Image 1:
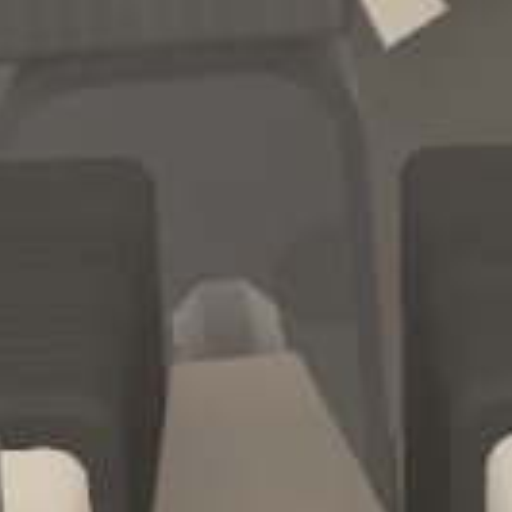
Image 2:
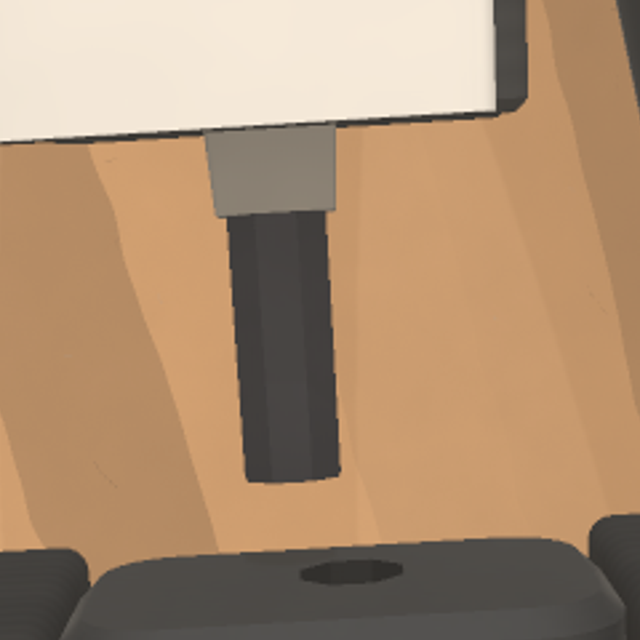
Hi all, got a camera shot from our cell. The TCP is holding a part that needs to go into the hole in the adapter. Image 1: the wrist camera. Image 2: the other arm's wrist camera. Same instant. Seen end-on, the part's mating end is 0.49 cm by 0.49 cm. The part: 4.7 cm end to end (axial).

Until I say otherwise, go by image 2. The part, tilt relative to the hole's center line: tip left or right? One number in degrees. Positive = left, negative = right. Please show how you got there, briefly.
Tip at [293, 477]
10 mm back along its center line: [280, 277]
If it were straight, that would be at [280, 277]
The difference has a component of 0.1 px left
At about 20.01 px/mm, that's 0.1 / 20.01 = 0.0 mm
Its tail end leans asin(0.0 / 10) = 0° that way
Answer: 0

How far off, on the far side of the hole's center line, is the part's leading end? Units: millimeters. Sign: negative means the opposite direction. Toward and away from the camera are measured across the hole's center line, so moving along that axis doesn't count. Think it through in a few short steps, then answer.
Image 2: tip at [293, 477], hole at [351, 571]
Image 1: tip at [225, 329], hole at [229, 349]
Let g be the gap along the axis, d the offset away from image 2's camera, and s the offset to the right in image 2
s ≈ -2.7 mm
In image 2 it looks 5.0 mm out along the axis: 0.97 g + 0.23 d = 5.0
In image 1 it looks -0.2 mm across the axis (right is positive): 0.99 d + 0.13 s = -0.2
Solving: g = 5.1 mm, d = 0.2 mm
Answer: 0.2

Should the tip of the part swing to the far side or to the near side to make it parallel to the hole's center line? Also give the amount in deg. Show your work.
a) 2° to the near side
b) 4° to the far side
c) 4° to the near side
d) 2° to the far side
If it were straight, the part would be seen about 80° from end-on
It's seen about 84° from end-on
Its tail end leans 84 - 80 = 4° to the far side, so its tip points to the near side
Answer: b

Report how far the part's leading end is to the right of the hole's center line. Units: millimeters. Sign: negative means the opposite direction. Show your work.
Tip at [293, 477], hole at [351, 571]
Gap along the axis ≈ 5.1 mm
Pushed straight in, it lands at [300, 574]
Its miss has a component of 51.7 px left
Scale that way ≈ 19.06 px/mm
Offset = 51.7 / 19.06 = 2.7 mm
Answer: -2.7
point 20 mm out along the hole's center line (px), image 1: [224, 501]
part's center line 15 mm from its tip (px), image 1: [244, 439]
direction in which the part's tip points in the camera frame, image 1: [-0.08, -0.38, 0.92]
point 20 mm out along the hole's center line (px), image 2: [329, 171]
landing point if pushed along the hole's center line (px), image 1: [226, 296]
